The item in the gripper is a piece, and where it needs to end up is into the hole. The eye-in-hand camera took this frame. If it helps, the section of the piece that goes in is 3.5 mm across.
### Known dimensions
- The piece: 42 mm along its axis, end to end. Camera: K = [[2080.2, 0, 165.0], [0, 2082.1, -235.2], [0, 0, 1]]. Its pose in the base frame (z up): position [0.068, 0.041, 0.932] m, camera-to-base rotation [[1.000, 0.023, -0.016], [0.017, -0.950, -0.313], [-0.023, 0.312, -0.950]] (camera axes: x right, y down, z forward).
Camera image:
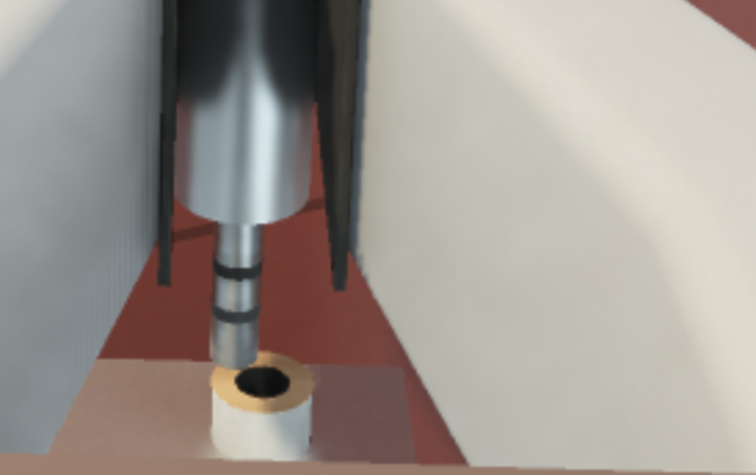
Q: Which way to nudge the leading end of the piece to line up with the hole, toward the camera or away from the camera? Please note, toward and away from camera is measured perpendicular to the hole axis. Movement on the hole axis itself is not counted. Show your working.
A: Tip at (233, 360), hole at (262, 382)
Gap along the axis ≈ 3.2 mm
Pushed straight in, it lands at (232, 399)
Its miss has a component of 18.1 px toward the camera
Scale that way ≈ 8.2 px/mm
Offset = 18.1 / 8.2 = 2.2 mm
Final answer: away
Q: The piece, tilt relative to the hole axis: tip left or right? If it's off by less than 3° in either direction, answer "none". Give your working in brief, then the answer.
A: Tip at (233, 360)
20 mm back along its center line: (244, 111)
If it were straight, that would be at (241, 110)
The difference has a component of 3.2 px right
At about 14.55 px/mm, that's 3.2 / 14.55 = 0.2 mm
Its back end leans asin(0.2 / 20) = 1° that way, so its tip points left
Final answer: none
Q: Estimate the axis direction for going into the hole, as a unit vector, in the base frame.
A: [0.00, -1.00, 0.00]
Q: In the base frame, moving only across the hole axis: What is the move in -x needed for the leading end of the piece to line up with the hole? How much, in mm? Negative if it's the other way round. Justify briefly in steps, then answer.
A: Move right ≈ 2.2 mm, along [1.00, 0.00, 0.03]
Move away from the camera ≈ 2.2 mm, along [0.03, 0.00, -1.00]
x: 2.2 × 1.0 + 2.2 × 0.03 = 2.3 mm
Final answer: -2.3
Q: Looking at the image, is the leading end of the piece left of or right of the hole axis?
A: left
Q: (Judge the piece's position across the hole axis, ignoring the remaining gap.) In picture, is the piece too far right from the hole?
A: No
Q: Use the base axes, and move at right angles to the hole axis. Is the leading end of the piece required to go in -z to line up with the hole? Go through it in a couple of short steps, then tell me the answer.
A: Move right ≈ 2.2 mm, along [1.00, 0.00, 0.03]
Move away from the camera ≈ 2.2 mm, along [0.03, 0.00, -1.00]
z: 2.2 × 0.03 + 2.2 × -1.0 = -2.1 mm
Final answer: yes
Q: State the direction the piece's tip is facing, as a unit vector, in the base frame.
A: [-0.01, -1.00, -0.01]
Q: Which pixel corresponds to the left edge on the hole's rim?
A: (234, 381)
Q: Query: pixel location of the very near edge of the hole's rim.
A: (262, 399)
